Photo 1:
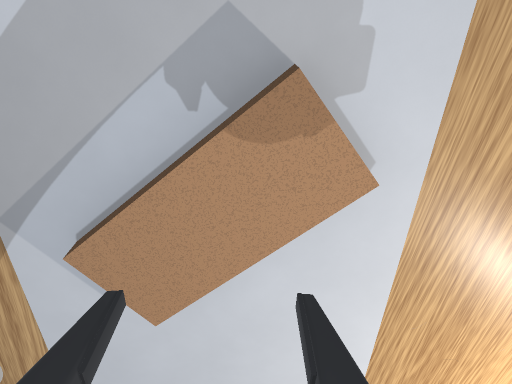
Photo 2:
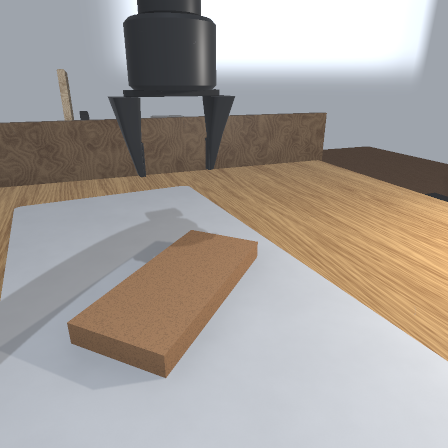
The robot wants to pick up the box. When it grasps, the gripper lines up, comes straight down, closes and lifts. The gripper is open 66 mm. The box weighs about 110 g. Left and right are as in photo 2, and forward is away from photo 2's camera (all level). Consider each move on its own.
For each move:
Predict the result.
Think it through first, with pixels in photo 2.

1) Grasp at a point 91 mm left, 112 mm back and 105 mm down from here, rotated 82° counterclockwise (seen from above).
Open fingertips: (61, 305) and (52, 355)
Their height above the table: 16 mm
Way in: clear.
Between the pads: nothing. They close 5 mm to the side of it.
Answer: The fingers miss it, and close on air.

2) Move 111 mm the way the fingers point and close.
Open fingertips: (153, 274) and (208, 262)
Their height above the table: 10 mm
Way in: a finger hits the box at (207, 252).
Answer: A finger hits the box on the way in.
